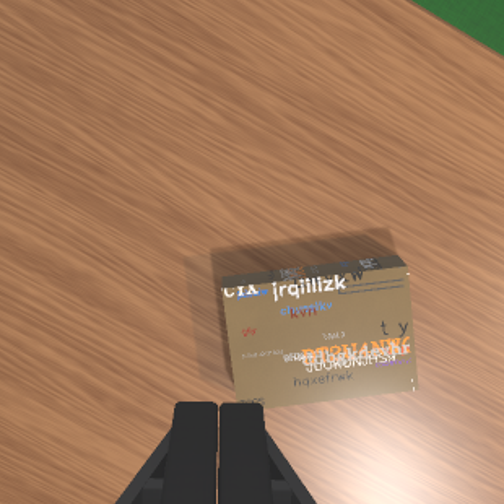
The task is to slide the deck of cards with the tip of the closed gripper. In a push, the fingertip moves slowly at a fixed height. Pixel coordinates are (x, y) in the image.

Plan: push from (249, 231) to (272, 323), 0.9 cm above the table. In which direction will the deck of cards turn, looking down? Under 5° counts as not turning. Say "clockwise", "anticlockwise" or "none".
anticlockwise
